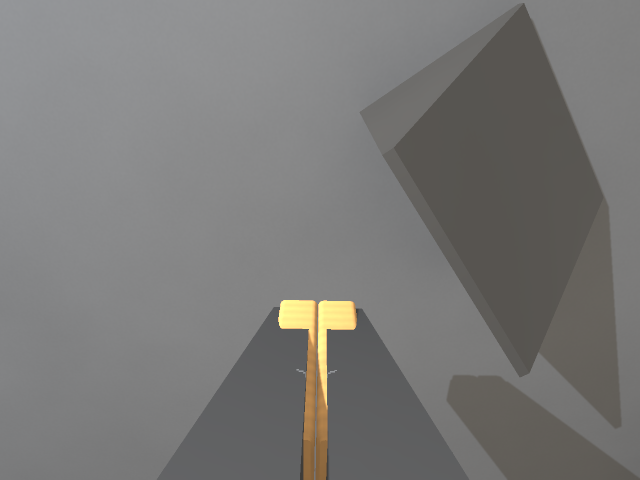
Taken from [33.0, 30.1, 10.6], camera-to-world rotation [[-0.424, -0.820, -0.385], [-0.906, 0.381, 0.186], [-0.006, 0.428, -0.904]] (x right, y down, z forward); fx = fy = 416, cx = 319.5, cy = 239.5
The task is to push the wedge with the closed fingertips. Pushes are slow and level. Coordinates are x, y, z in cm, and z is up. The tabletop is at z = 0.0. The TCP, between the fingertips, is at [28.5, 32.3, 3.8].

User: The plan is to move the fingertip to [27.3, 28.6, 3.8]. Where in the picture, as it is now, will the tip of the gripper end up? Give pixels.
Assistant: [519, 301]

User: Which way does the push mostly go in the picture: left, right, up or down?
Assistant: right

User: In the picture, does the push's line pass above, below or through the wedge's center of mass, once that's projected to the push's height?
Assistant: Below it

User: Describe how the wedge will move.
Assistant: It slides, and turns counterclockwise by about 30° (seen from above).
